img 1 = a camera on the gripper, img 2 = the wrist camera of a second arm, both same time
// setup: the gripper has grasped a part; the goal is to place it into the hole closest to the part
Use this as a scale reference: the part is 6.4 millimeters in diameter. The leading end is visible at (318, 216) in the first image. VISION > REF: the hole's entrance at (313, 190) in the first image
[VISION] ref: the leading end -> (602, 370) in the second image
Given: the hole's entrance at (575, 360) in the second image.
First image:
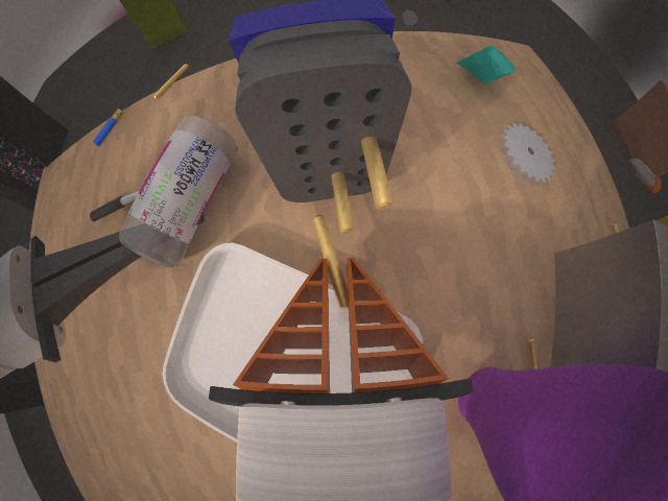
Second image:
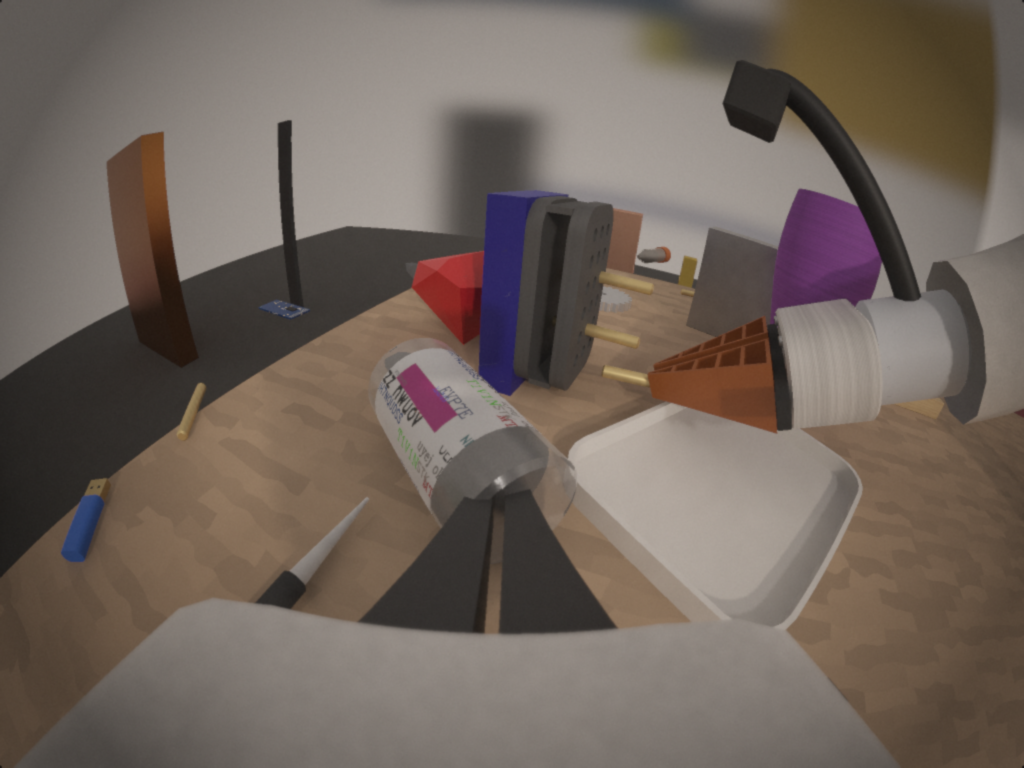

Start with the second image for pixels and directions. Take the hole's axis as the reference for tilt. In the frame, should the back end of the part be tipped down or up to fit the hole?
down
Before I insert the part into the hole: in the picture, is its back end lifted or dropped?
Lifted
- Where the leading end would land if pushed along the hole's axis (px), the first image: (314, 191)
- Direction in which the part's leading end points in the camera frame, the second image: [-0.95, -0.22, 0.21]
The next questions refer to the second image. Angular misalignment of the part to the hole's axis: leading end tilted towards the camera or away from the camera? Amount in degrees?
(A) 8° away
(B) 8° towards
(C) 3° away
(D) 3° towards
B
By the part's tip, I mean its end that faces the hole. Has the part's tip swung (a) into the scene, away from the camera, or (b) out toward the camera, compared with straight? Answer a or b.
b
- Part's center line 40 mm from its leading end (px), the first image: (341, 292)
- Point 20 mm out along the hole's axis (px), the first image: (318, 226)
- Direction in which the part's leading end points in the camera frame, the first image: [-0.29, -0.94, 0.19]
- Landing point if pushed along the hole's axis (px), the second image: (575, 362)
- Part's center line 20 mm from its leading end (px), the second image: (640, 379)
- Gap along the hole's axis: 14.5 mm
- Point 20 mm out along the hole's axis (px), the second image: (612, 371)
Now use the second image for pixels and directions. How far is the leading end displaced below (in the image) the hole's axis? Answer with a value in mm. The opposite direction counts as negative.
+1.2
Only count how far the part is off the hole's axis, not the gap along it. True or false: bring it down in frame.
False
